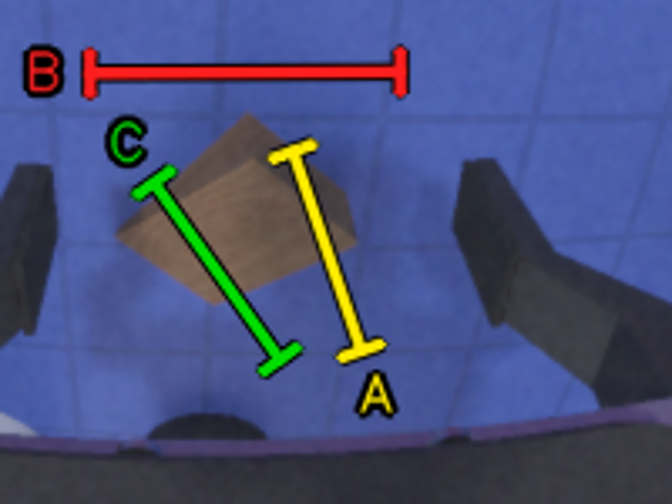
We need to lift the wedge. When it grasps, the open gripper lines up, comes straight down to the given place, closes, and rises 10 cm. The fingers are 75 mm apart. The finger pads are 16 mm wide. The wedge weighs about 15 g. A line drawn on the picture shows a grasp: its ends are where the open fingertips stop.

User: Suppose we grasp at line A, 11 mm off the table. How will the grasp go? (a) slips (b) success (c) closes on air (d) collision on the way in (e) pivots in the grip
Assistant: d
